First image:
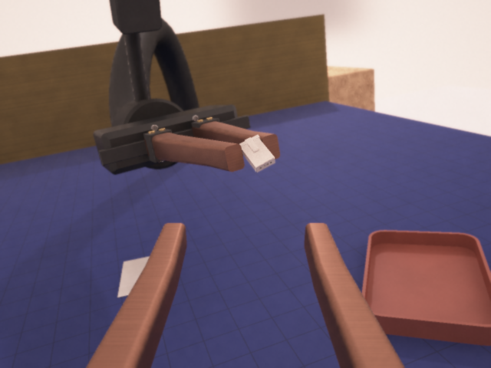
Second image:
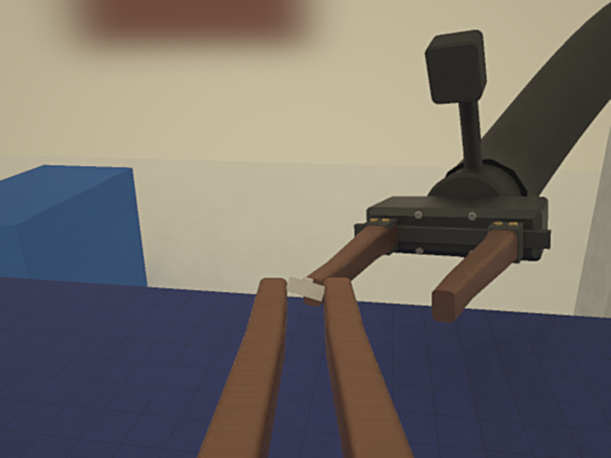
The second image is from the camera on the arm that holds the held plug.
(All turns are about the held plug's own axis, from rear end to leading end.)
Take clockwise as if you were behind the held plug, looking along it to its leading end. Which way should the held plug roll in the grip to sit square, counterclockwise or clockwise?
Counterclockwise
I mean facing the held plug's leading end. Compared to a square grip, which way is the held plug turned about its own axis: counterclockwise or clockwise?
Counterclockwise
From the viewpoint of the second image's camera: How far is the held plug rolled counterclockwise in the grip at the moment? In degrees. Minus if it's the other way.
-17
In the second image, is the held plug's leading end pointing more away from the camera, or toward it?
Away
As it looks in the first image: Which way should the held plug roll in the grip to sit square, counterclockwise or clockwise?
Clockwise
